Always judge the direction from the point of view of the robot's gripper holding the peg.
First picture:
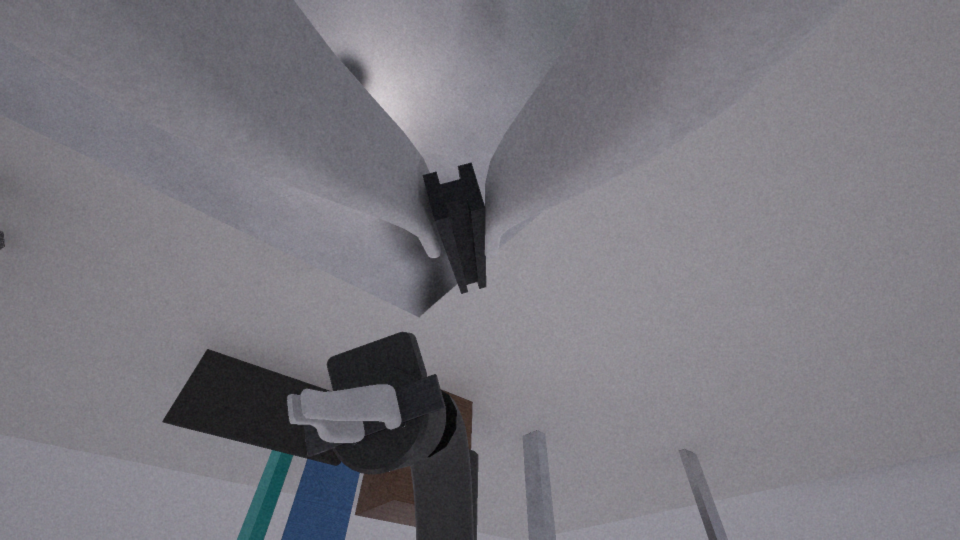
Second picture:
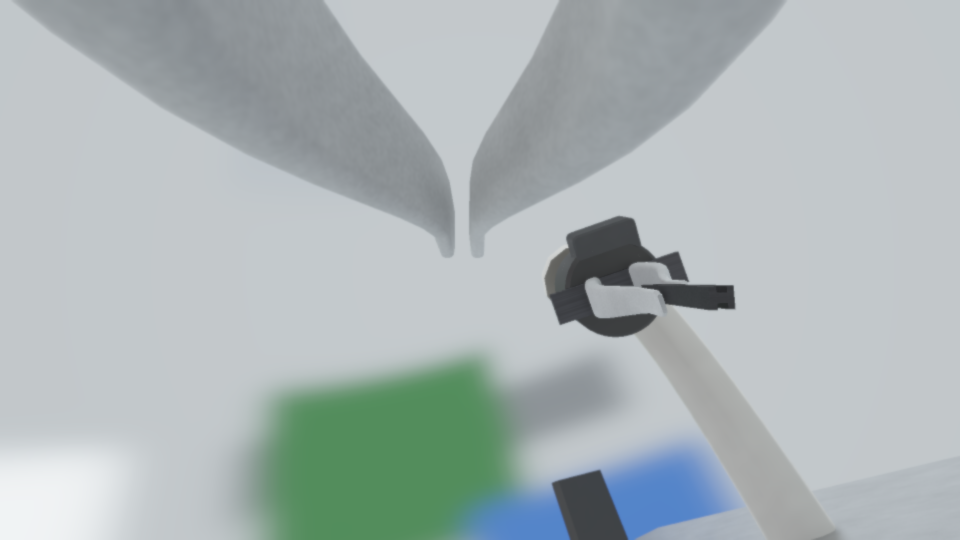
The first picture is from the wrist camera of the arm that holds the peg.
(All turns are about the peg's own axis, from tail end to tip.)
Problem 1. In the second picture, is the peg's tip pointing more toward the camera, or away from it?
toward

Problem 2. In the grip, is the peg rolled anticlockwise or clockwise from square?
anticlockwise
